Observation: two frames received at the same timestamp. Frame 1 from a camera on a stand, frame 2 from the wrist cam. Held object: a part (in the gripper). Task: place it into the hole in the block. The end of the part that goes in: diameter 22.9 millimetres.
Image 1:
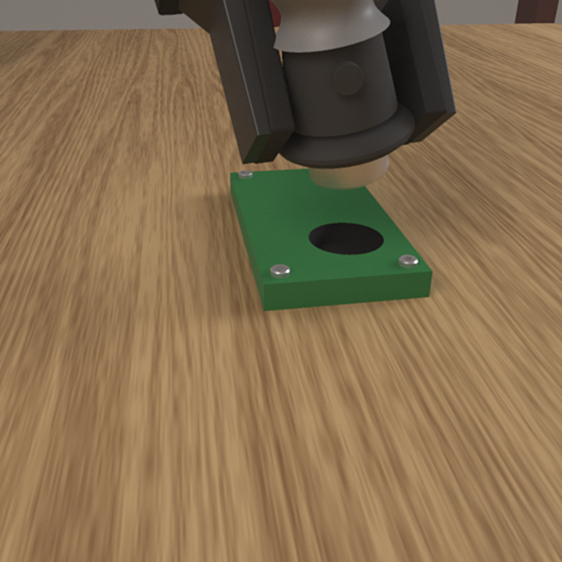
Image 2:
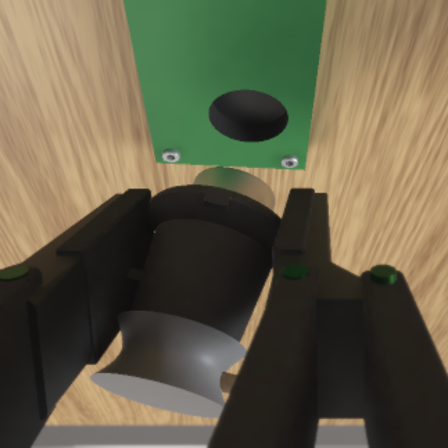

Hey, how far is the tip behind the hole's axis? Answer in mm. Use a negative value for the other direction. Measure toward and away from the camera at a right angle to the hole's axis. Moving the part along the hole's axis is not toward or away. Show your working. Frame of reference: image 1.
Image 1: tip at (349, 171), hole at (346, 237)
Image 2: tip at (236, 189), hole at (248, 117)
Let g be the gap along the axis, d the offset away from image 1's camera, and s the offset to the right in image 1
s ≈ -0.2 mm
In image 1 it looks 19.2 mm out along the axis: 0.9 g + 0.43 d = 19.2
In image 2 it looks 20.1 mm out along the axis: 0.75 g - 0.65 d + 0.14 s = 20.1
Solving: g = 23.3 mm, d = -4.1 mm
Answer: -4.1

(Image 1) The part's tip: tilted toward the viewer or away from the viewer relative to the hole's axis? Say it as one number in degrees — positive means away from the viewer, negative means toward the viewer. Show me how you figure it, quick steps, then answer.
If it were straight, the part would be seen about 71° from end-on
It's seen about 64° from end-on
Its rear end leans 71 - 64 = 7° toward the viewer, so its tip points away from the viewer
Answer: 7

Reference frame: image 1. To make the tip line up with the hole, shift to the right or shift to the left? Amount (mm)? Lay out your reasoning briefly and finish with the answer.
Tip at (349, 171), hole at (346, 237)
Gap along the axis ≈ 23.2 mm
Pushed straight in, it lands at (344, 243)
Its miss has a component of 0.8 px to the left
Scale that way ≈ 3.23 px/mm
Offset = 0.8 / 3.23 = 0.2 mm
Answer: right, 0.2 mm
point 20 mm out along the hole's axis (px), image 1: (349, 177)
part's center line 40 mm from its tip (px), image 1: (329, 30)
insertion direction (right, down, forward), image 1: [-0.01, 0.87, 0.49]
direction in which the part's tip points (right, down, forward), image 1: [0.19, 0.80, 0.57]
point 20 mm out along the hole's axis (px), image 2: (242, 171)
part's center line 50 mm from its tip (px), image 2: (164, 385)
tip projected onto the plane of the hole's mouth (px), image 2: (244, 125)

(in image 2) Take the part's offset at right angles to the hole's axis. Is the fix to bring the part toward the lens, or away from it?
Toward the lens, 4.0 mm.
